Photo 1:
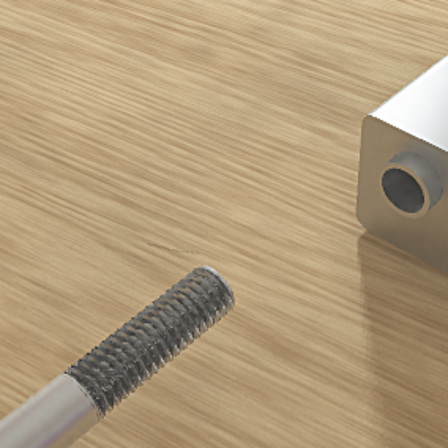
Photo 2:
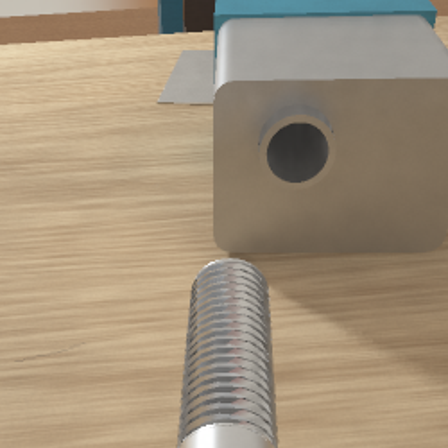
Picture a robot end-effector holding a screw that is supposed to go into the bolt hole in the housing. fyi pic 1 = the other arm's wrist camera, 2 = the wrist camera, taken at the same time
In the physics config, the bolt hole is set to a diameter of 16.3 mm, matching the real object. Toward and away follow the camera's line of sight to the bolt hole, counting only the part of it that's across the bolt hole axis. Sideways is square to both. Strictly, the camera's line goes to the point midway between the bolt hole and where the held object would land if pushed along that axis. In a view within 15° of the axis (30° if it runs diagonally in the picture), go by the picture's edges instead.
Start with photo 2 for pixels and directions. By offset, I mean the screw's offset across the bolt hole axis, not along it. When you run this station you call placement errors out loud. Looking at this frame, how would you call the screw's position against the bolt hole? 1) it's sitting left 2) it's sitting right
1
